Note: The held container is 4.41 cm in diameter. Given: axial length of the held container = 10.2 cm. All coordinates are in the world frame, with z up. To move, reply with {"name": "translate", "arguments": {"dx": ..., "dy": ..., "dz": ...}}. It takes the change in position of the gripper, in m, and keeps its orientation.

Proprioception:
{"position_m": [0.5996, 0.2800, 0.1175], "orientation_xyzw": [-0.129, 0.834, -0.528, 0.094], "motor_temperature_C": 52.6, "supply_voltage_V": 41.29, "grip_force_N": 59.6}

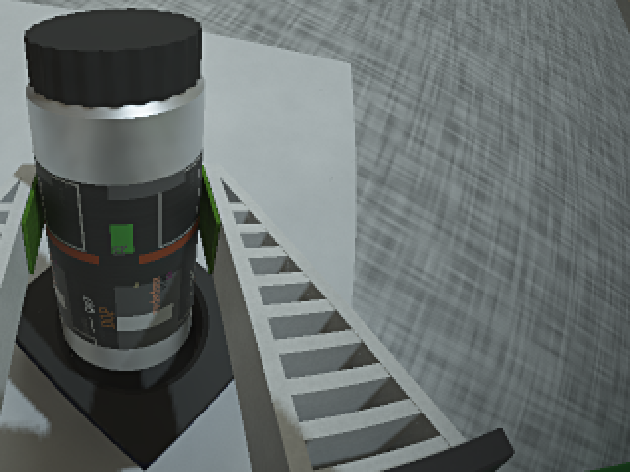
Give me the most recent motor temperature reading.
52.6 C
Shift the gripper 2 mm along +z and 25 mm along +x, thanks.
{"name": "translate", "arguments": {"dx": 0.0250, "dy": 0.0000, "dz": 0.0020}}
